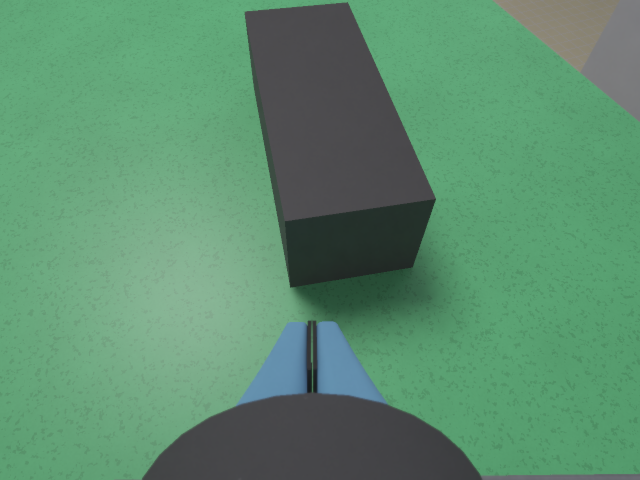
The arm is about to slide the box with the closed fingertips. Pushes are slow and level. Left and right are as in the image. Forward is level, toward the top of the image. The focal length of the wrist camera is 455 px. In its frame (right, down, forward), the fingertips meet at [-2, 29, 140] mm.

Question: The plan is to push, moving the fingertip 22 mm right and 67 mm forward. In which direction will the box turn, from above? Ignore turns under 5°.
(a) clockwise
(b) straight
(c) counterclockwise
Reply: c

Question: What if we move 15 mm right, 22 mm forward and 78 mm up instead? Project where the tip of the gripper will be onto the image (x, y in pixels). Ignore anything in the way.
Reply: [387, 68]
